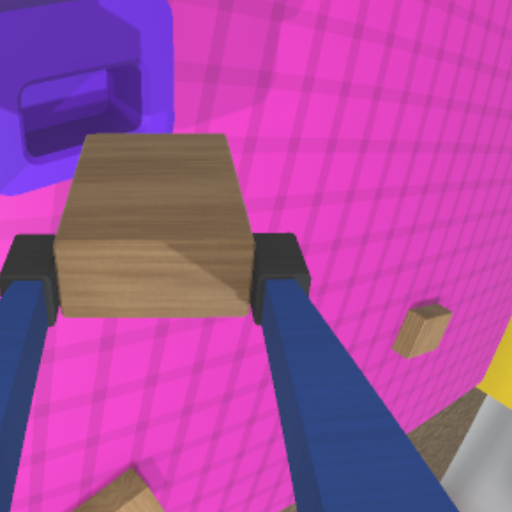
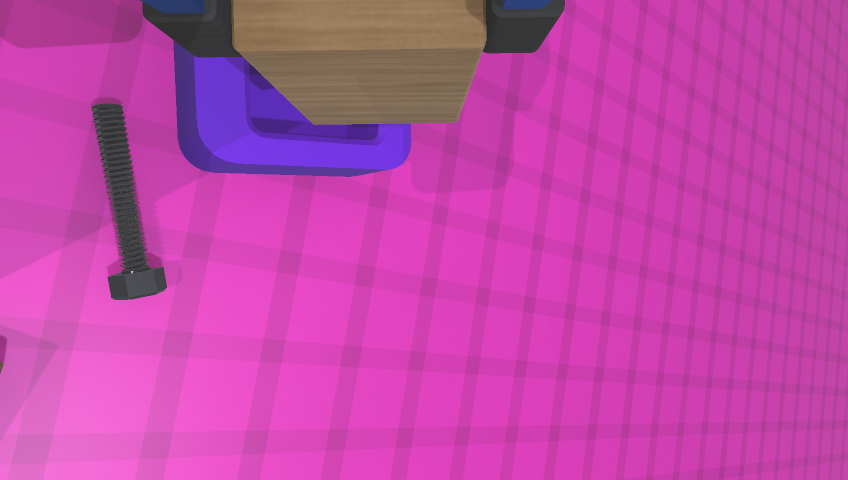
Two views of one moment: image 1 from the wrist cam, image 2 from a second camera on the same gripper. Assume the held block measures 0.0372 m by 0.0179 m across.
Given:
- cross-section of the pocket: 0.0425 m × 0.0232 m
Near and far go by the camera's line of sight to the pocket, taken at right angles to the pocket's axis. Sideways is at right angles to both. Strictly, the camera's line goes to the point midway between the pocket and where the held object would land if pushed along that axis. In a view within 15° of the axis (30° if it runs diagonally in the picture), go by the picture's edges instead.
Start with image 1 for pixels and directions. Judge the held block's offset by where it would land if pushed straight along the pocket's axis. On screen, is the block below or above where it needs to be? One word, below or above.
below
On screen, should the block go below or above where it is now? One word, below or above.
above
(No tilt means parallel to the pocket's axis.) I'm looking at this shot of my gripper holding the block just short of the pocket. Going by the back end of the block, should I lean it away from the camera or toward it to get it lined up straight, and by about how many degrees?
Away from the camera, 29°
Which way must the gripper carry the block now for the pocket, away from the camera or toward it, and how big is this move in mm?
Toward the camera, 3.5 mm.
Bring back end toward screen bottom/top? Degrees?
Toward screen top, 20°
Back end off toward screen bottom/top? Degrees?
Toward screen bottom, 20°
